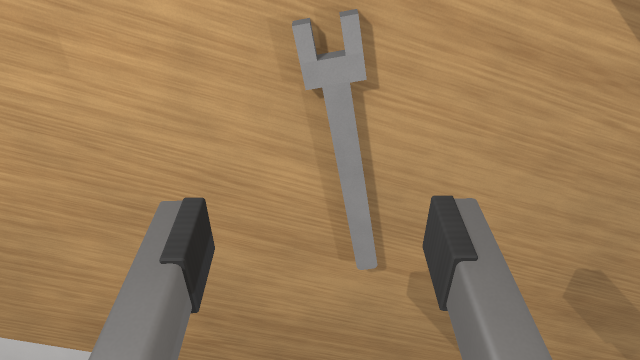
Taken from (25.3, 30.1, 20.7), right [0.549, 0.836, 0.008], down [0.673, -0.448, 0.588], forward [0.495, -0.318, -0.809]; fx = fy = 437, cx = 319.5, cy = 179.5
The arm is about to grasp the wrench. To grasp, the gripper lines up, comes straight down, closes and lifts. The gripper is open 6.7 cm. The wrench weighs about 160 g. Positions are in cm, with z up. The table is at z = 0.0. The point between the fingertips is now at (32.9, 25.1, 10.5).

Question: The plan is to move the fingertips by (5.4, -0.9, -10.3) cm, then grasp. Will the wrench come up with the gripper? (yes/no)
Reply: yes

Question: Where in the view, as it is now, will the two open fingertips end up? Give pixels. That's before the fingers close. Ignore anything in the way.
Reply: (297, 168) and (415, 167)

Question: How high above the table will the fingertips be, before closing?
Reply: 0.2 cm
